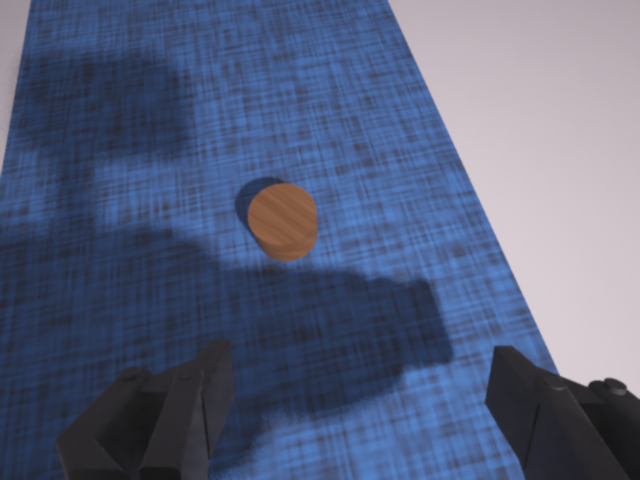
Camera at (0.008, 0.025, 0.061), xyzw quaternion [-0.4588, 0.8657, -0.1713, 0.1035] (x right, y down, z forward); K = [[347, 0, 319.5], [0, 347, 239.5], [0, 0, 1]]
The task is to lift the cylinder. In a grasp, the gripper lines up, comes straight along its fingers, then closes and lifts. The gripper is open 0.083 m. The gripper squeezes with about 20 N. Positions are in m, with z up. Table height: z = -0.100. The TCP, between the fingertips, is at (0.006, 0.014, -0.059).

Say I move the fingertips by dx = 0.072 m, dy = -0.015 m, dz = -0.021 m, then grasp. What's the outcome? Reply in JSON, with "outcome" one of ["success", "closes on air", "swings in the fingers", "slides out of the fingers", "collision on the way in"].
{"outcome": "success"}

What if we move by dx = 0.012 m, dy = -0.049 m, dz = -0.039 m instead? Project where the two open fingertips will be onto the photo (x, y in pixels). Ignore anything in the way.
(331, 288) and (511, 291)

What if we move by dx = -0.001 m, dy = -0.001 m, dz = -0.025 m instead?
(251, 372) and (465, 377)
